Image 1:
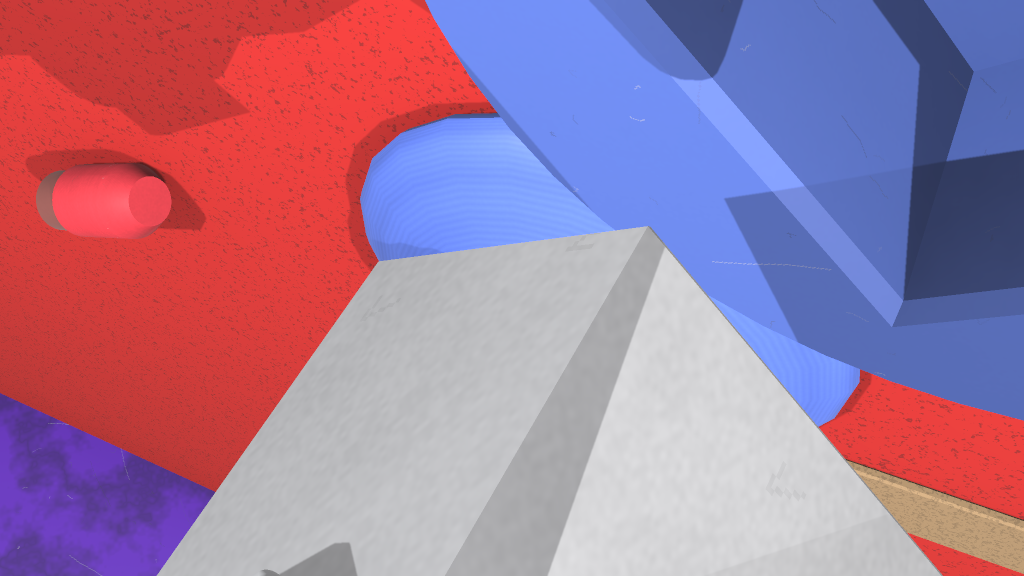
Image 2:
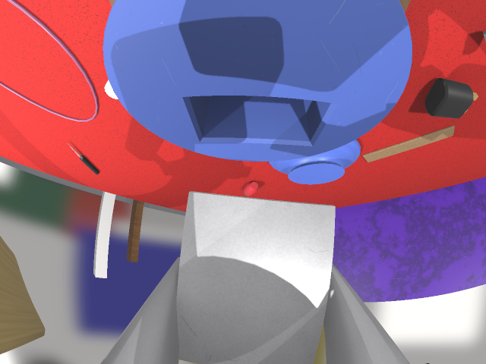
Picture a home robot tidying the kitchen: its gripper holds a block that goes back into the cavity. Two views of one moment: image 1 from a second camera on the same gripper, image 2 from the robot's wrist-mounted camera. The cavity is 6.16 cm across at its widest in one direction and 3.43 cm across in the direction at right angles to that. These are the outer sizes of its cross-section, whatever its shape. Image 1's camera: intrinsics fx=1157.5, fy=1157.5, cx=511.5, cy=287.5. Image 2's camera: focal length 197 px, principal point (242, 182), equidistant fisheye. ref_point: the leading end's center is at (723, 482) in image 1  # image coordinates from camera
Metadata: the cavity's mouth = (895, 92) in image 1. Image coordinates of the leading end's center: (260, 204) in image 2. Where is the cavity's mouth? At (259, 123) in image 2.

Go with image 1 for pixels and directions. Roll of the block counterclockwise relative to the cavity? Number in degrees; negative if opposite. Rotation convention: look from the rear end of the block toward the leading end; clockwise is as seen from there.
-1

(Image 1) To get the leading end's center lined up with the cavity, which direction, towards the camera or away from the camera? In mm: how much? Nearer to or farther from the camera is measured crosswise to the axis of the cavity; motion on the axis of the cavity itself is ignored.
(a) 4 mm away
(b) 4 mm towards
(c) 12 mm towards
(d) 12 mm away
b

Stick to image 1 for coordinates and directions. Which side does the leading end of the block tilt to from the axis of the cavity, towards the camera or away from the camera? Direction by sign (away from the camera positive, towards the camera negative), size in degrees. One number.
1

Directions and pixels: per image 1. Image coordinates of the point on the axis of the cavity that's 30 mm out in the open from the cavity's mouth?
(796, 378)

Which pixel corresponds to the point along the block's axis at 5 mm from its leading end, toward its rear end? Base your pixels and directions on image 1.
(696, 539)

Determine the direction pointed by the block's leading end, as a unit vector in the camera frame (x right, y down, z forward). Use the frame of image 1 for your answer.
[0.48, -0.76, 0.44]

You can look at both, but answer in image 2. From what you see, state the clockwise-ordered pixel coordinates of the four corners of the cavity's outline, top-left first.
(187, 99), (332, 106), (310, 144), (202, 140)

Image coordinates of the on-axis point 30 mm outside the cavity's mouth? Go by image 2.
(258, 182)

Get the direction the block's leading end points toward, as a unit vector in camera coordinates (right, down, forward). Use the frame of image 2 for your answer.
[0.10, -0.96, 0.27]

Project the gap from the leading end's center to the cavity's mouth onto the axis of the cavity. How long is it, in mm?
38 mm

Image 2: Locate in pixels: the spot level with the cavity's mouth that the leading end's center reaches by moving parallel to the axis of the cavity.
(261, 129)

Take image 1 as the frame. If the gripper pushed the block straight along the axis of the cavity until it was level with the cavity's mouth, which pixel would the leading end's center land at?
(857, 114)

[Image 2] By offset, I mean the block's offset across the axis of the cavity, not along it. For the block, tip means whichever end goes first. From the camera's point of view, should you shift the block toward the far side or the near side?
The near side

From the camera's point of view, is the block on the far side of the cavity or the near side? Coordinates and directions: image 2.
The far side
